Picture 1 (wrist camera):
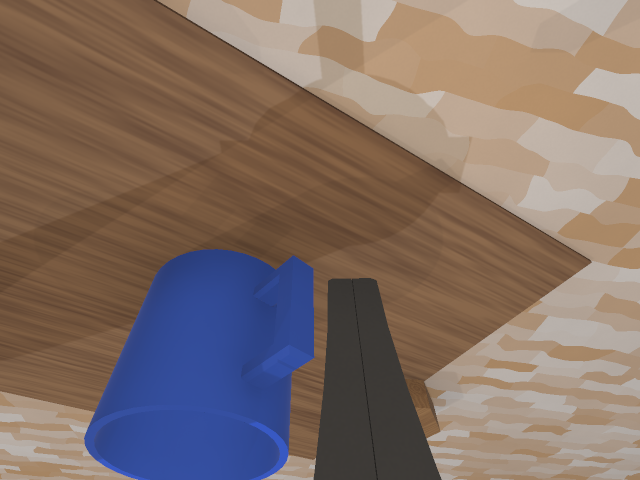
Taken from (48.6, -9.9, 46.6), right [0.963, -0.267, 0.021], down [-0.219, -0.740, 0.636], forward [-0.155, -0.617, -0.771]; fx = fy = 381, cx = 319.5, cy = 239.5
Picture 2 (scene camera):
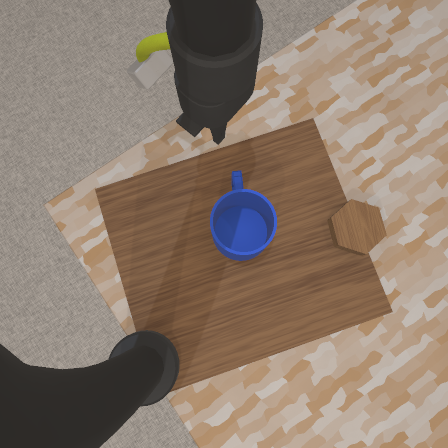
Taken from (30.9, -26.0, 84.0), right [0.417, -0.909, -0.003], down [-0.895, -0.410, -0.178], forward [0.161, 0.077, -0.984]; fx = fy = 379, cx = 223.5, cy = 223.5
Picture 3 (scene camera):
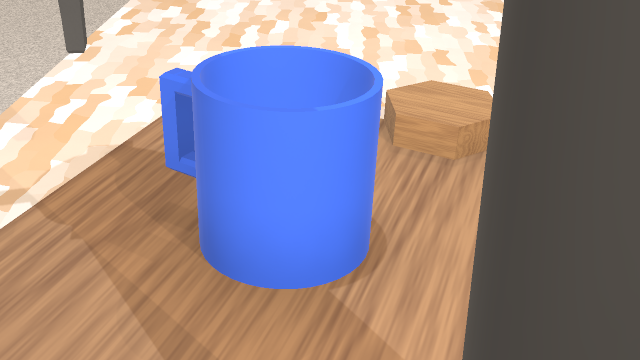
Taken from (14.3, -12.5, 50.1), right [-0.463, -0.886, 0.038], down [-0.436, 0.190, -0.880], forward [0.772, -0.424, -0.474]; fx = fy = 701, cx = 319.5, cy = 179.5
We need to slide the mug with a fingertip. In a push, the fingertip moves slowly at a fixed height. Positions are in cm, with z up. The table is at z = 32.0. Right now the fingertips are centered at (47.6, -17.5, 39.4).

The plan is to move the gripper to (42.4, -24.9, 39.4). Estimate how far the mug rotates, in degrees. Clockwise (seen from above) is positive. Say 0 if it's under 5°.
21

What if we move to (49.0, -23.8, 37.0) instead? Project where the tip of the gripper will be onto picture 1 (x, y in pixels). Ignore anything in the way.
(411, 337)

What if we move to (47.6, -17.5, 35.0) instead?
(340, 197)

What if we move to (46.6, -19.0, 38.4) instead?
(327, 300)

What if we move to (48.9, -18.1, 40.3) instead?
(406, 316)
